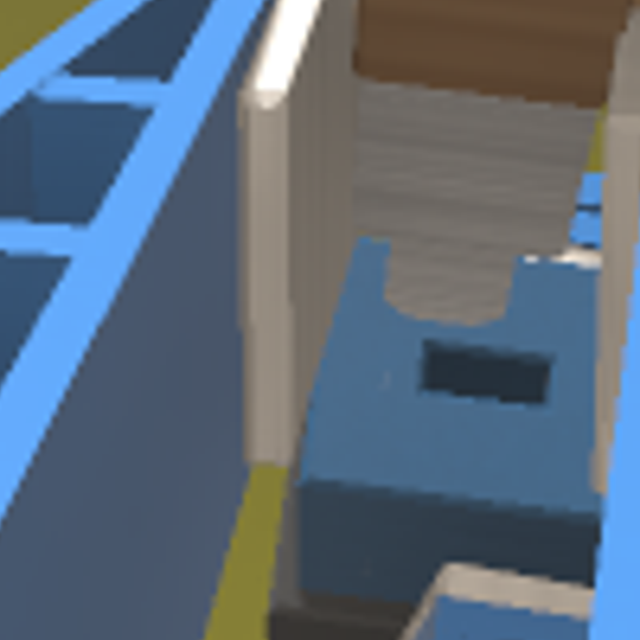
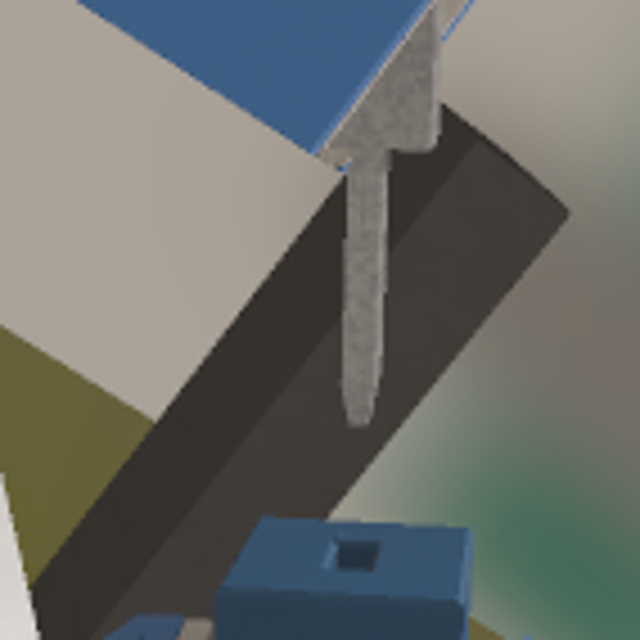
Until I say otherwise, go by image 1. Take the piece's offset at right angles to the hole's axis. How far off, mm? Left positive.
2.8 mm

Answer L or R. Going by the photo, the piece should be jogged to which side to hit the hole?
R
